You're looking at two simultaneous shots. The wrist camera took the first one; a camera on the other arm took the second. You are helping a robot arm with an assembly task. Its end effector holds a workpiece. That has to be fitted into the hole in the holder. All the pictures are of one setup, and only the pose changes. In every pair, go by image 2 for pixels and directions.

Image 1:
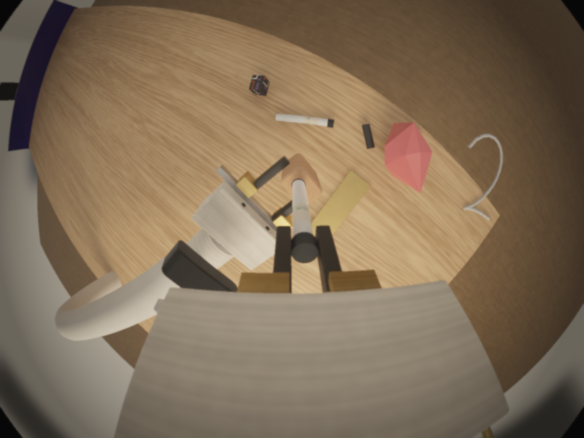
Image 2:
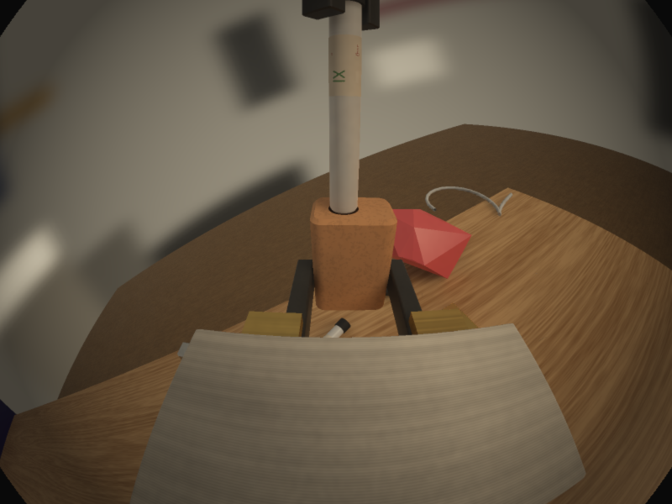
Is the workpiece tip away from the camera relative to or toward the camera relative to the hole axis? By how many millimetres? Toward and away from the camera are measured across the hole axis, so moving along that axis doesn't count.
0.0 mm

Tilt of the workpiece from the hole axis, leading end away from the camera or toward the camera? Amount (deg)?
0°

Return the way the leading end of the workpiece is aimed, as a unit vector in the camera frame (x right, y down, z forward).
[0.00, 0.82, 0.57]

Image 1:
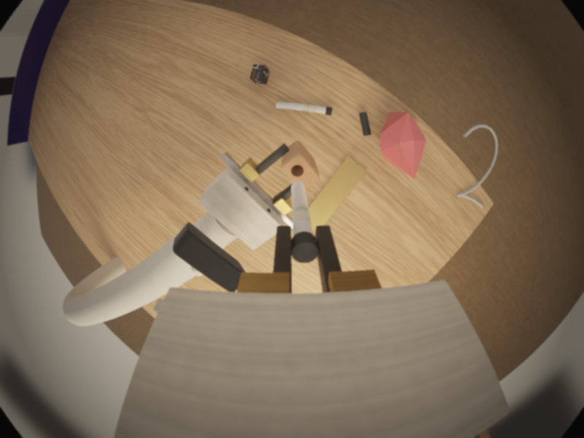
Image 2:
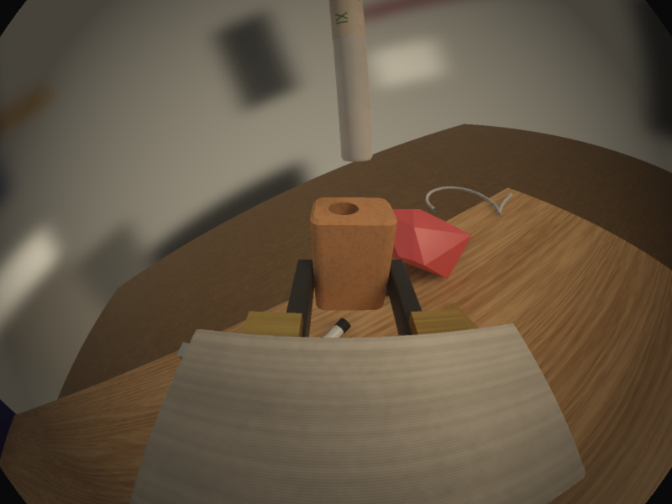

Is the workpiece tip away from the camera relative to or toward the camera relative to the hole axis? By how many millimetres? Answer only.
Toward, 3.5 mm

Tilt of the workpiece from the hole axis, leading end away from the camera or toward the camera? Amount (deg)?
Toward, 4°

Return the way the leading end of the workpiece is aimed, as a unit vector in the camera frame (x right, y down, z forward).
[0.07, 0.85, 0.52]

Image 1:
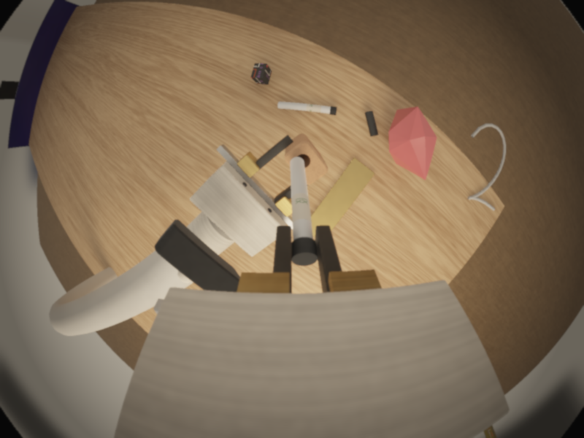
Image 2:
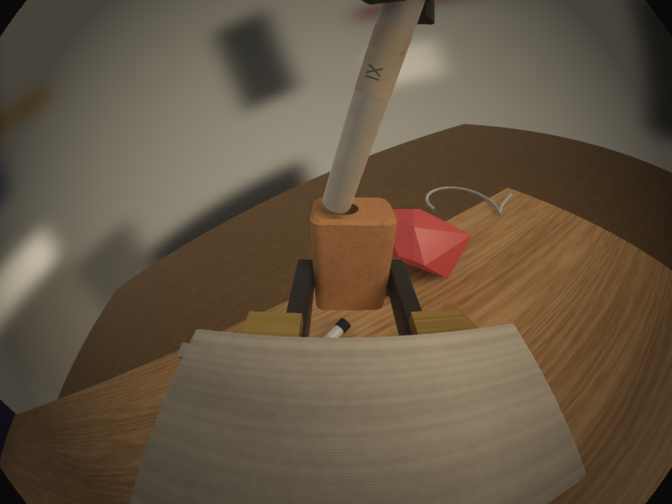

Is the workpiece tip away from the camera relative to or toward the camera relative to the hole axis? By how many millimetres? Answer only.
Toward, 3.9 mm

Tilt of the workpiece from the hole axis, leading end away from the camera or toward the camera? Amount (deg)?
Away, 10°

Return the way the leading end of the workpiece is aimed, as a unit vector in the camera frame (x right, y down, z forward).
[-0.25, 0.68, 0.69]

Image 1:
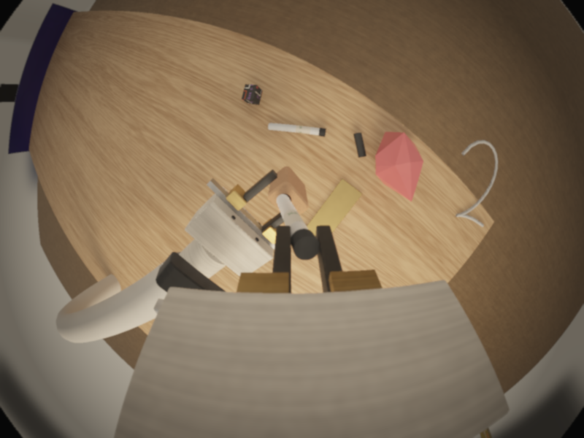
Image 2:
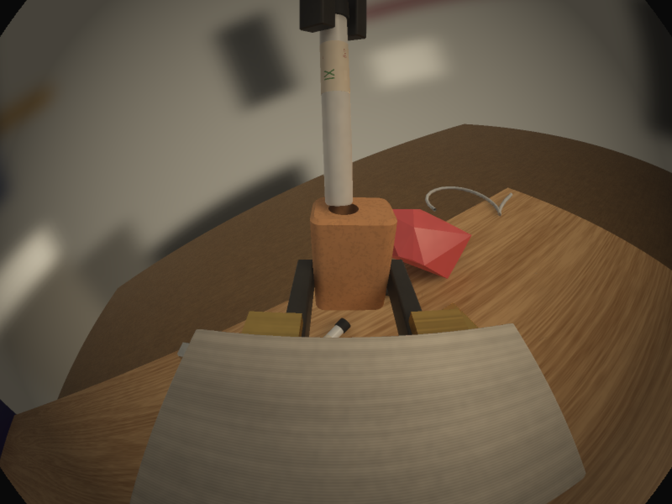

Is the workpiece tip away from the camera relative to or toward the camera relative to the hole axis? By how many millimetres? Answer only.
Toward, 0.6 mm

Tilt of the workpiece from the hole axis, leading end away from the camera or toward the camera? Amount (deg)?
Toward, 14°

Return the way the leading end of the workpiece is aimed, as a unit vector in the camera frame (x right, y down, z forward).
[0.03, 0.93, 0.36]
